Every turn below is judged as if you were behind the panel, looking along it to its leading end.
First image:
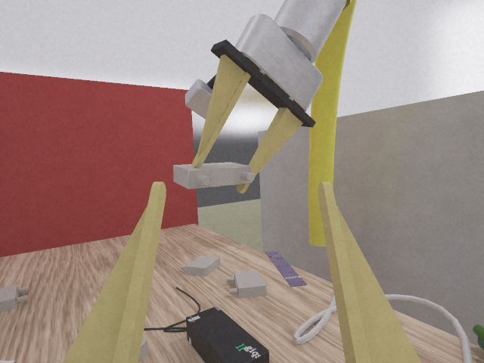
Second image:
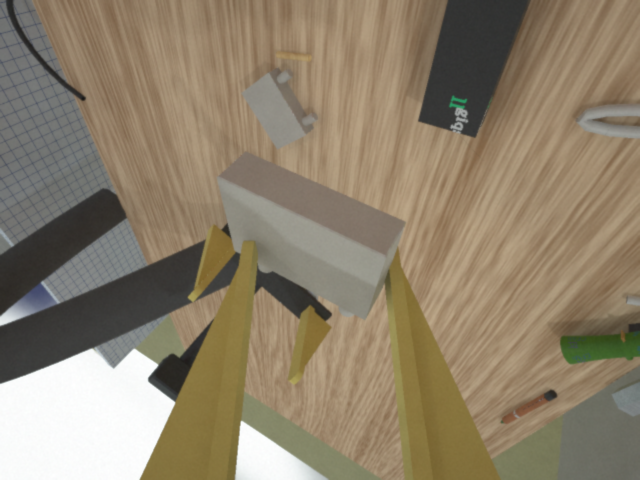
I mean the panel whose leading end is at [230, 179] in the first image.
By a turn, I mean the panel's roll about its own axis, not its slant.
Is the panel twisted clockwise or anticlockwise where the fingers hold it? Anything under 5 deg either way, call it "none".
Clockwise

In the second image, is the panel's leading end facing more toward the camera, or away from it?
Away

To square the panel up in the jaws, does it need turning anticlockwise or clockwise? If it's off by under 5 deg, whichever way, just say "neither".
Anticlockwise
